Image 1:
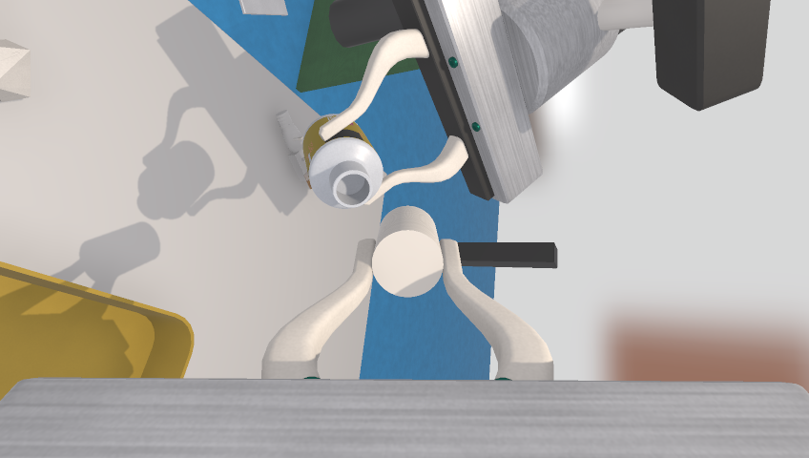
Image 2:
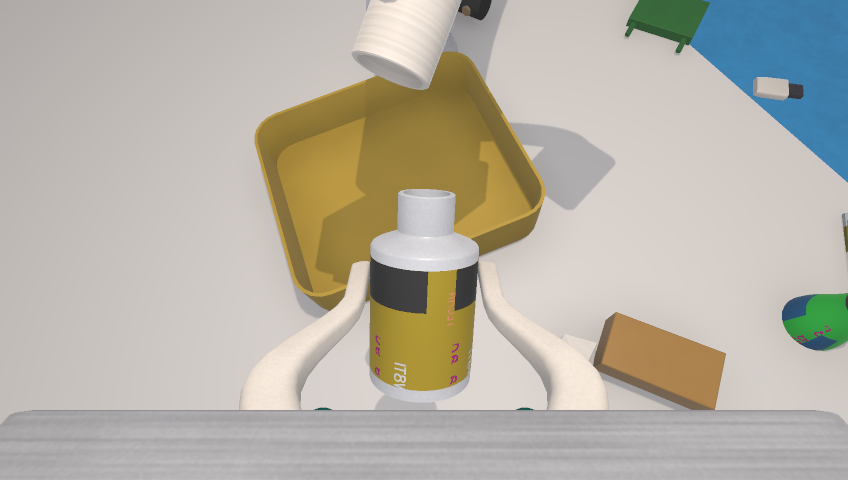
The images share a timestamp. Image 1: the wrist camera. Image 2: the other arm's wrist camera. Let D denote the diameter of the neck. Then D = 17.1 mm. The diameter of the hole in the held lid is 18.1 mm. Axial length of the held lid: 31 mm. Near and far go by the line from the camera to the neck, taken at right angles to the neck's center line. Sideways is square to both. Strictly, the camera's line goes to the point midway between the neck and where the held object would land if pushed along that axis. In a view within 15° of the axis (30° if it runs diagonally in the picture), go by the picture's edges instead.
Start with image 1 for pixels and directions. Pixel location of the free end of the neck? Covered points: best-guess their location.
(353, 189)
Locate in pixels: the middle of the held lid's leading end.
(407, 233)
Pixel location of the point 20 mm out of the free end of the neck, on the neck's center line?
(362, 211)
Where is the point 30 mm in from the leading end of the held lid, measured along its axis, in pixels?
(407, 262)
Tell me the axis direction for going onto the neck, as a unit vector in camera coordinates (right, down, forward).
[-0.27, -0.48, 0.84]
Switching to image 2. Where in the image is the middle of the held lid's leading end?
(390, 72)
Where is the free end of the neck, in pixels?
(427, 192)
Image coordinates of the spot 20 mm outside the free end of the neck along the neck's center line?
(429, 123)
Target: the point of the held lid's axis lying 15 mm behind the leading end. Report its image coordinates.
(411, 15)
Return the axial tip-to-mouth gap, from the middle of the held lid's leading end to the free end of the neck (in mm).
32.3 mm
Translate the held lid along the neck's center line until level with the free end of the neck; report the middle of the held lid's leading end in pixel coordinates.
(388, 197)
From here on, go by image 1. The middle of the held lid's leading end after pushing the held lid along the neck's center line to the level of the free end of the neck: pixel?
(386, 197)
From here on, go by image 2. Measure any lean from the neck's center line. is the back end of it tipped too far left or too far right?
right
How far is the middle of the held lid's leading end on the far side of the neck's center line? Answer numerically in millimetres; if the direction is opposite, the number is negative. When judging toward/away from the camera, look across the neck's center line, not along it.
-10.5
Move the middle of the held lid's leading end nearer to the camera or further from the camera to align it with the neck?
Further
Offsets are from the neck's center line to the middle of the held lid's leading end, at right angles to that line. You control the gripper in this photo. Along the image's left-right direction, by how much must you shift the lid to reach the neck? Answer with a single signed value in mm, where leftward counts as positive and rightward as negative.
-11.1 mm
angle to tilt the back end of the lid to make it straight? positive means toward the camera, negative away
+8.2°
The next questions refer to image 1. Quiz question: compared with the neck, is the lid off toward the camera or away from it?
Away from it
